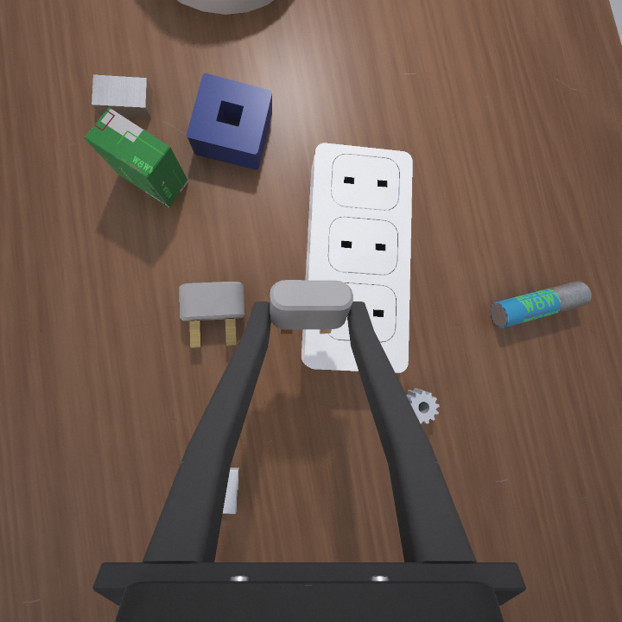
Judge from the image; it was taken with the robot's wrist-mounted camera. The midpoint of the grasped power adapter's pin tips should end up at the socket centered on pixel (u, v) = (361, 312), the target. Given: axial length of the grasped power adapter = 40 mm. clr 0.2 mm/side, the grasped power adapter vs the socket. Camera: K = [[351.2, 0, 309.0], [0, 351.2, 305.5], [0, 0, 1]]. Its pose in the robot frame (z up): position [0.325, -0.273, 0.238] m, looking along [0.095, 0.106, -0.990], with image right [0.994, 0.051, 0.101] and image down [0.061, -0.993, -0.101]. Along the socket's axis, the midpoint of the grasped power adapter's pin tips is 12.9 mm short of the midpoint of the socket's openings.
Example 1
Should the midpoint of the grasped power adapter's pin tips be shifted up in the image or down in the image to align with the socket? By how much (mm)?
12.2 mm up

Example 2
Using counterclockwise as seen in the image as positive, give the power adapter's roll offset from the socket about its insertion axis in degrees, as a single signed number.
4

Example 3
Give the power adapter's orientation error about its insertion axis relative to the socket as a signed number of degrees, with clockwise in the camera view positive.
-4°

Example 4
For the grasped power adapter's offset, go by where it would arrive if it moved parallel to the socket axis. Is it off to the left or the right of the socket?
left

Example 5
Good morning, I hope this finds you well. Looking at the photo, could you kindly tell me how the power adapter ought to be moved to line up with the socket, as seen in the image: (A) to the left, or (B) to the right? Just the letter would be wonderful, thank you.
B

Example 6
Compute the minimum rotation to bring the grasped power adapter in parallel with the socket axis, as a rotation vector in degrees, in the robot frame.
[25, 1, 0]

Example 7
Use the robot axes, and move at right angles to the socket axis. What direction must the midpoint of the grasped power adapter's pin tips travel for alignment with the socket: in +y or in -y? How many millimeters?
14.0 mm +y

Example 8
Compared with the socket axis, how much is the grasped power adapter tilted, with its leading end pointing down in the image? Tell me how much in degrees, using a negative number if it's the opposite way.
25

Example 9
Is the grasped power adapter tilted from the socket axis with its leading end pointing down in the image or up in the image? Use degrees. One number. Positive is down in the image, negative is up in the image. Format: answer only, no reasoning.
25

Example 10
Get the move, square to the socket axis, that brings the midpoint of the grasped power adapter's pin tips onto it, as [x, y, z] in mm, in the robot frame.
[35.2, 14.0, 0.0]

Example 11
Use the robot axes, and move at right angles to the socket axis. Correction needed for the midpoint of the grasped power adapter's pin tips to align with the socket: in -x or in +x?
+x

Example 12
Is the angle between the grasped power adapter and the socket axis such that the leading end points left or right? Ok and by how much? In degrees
0°

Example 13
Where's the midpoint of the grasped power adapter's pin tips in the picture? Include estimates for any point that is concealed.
(305, 331)

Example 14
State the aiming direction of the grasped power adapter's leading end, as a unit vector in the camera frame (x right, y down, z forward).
[-0.09, 0.51, 0.86]

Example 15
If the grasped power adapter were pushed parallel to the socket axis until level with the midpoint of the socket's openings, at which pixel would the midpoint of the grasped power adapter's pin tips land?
(303, 331)

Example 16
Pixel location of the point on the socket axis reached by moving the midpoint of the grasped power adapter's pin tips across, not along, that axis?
(366, 310)
